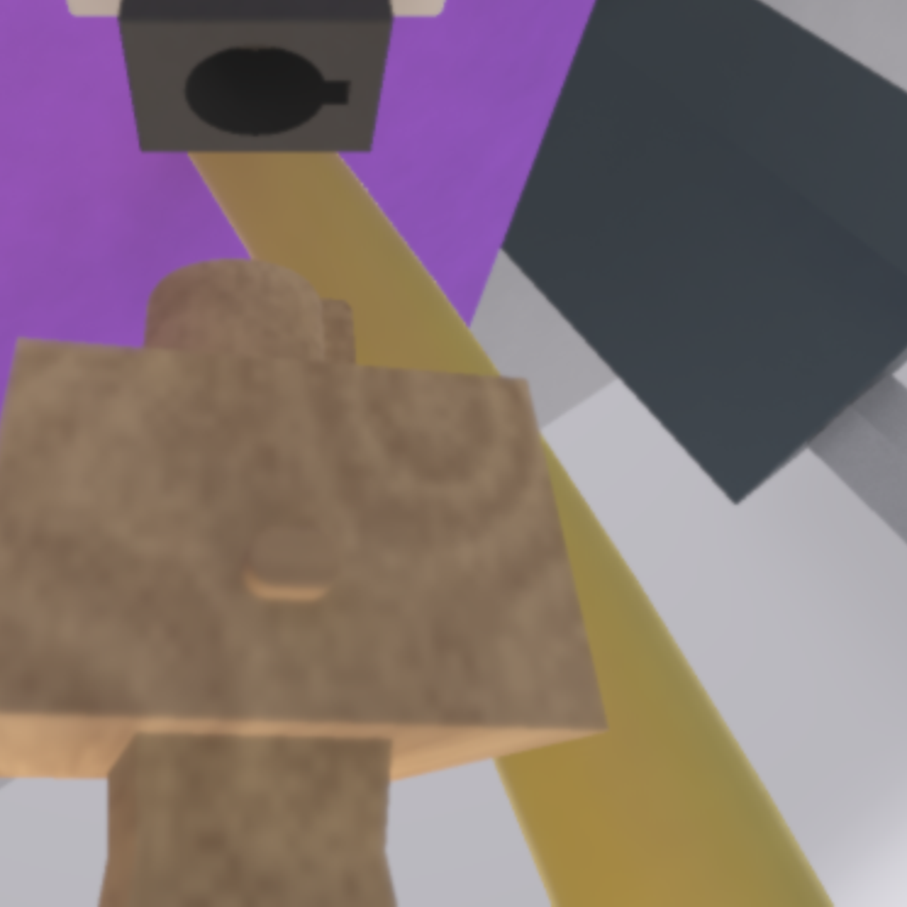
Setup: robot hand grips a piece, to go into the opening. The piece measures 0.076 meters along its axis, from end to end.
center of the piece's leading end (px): [234, 300]
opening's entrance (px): [255, 93]
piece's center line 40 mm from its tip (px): [222, 872]
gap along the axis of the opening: 27.1 mm
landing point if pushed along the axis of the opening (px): [238, 91]
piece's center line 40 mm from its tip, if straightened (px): [224, 871]
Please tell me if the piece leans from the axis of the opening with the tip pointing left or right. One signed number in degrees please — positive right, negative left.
0
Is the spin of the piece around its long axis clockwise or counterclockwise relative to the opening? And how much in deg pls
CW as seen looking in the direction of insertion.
clockwise, 10 deg
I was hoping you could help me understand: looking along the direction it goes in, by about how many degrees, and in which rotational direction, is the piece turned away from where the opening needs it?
10° clockwise
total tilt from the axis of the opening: 2 deg
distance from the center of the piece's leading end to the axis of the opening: 2.1 mm
